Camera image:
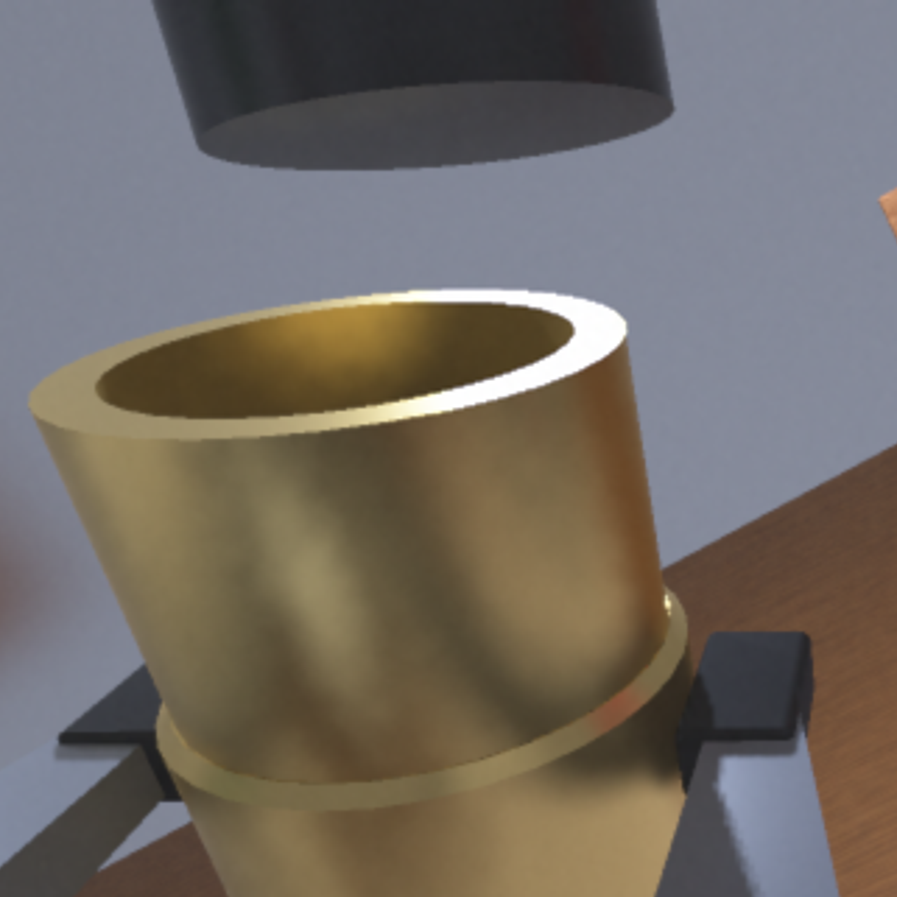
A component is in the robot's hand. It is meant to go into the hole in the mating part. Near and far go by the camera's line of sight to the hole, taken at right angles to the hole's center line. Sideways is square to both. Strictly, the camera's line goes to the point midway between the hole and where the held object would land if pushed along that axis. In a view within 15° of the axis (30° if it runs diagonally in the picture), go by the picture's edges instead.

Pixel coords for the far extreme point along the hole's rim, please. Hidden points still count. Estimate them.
(351, 305)

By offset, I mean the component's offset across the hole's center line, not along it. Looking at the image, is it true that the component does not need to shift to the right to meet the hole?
Yes

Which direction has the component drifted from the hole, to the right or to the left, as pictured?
It has drifted to the right.

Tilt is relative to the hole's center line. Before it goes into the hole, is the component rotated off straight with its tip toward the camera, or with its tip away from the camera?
It's rotated with its tip toward the camera.

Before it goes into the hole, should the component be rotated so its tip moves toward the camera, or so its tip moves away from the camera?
It should be rotated so its tip moves away from the camera.

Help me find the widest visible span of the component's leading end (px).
478

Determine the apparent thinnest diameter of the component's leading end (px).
82

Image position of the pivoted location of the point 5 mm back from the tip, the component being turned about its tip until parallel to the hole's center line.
(433, 48)

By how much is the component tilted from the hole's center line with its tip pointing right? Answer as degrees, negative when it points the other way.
0.7

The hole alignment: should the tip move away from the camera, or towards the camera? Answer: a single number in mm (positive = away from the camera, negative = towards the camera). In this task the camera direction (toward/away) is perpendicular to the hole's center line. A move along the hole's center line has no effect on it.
-0.1

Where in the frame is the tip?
(451, 132)

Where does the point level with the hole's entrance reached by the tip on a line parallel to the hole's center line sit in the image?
(493, 331)

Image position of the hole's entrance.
(352, 349)

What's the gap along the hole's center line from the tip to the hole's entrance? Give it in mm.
13.5 mm

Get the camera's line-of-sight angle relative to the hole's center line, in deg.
77.6
